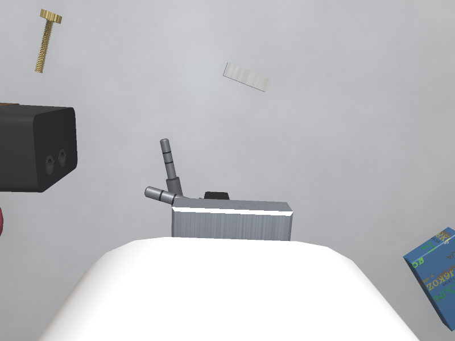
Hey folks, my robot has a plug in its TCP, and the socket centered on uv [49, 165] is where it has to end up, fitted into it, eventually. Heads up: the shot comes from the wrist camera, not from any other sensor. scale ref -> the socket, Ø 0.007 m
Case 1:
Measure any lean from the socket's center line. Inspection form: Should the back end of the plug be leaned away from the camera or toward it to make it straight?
The back end should be leaned 11° away from the camera.
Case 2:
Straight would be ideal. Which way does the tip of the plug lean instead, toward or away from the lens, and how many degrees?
Away from the lens, 11°
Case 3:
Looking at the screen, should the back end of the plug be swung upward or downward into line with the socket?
upward
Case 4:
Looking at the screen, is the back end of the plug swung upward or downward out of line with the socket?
downward
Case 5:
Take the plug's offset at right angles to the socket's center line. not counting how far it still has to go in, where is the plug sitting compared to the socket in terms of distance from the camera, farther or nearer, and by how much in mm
nearer, 12.7 mm
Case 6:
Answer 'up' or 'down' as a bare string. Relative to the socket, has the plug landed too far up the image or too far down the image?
down
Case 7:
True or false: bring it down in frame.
False
